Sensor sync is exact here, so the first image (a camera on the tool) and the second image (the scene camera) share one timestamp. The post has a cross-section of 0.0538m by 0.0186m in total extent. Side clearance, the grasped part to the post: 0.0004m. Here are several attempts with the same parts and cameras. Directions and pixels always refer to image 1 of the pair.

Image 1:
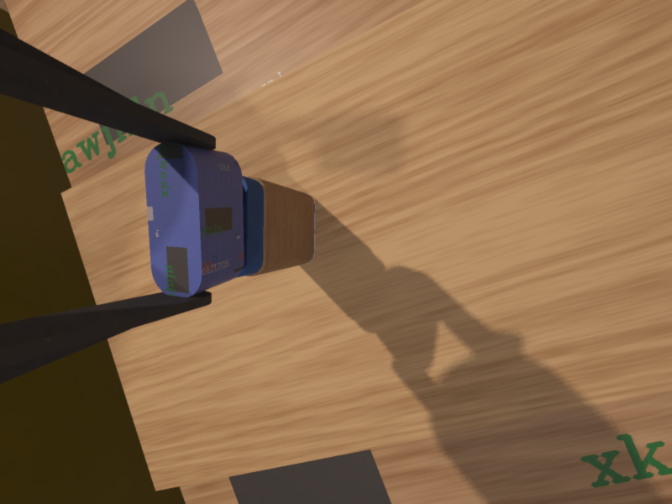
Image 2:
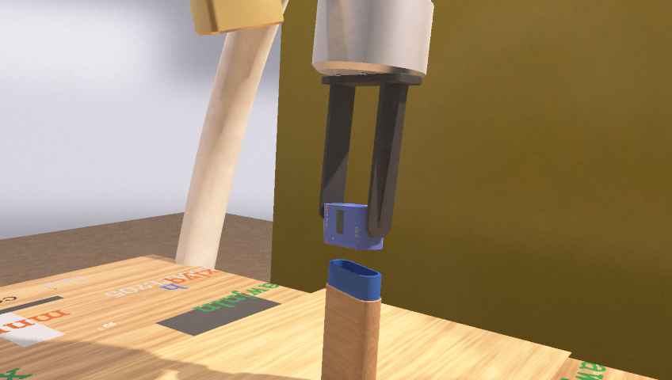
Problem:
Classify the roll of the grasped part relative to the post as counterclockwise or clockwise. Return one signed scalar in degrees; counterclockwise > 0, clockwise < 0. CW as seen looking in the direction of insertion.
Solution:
-2
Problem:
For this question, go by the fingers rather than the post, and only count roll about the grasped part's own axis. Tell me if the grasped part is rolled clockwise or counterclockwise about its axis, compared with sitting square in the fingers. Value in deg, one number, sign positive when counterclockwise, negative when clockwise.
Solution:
0
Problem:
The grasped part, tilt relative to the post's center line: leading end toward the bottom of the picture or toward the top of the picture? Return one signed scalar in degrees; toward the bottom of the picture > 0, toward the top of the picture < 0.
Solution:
-6
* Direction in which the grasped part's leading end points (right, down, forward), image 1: [0.29, -0.15, 0.95]

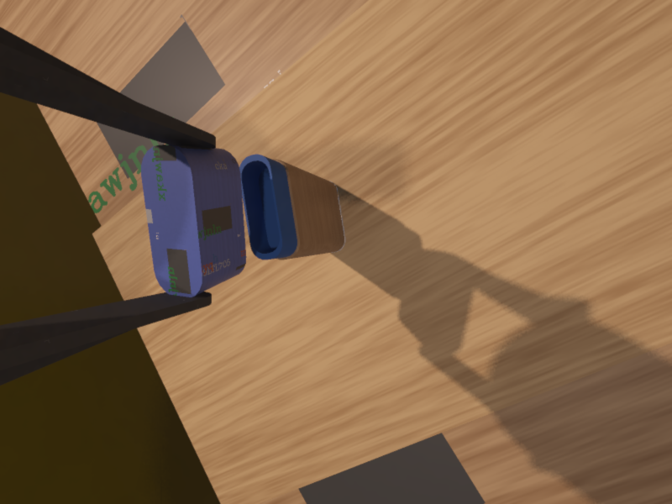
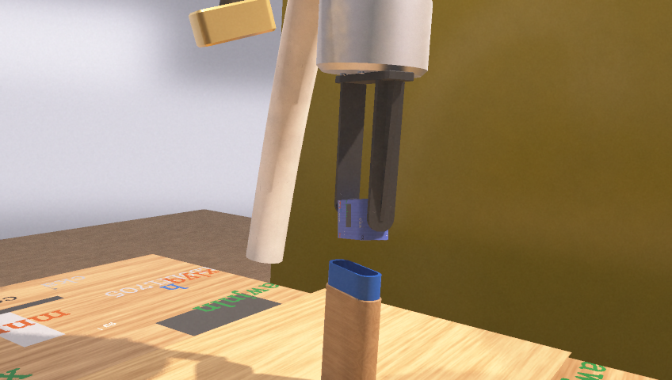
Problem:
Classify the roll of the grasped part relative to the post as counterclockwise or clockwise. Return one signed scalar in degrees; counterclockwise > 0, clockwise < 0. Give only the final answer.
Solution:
-13
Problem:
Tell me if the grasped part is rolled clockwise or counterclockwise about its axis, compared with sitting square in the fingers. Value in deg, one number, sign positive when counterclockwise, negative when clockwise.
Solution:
0
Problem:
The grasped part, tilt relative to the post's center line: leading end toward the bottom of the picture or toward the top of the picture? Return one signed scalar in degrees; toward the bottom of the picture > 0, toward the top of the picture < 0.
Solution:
-10
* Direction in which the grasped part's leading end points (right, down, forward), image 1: [0.33, -0.23, 0.92]
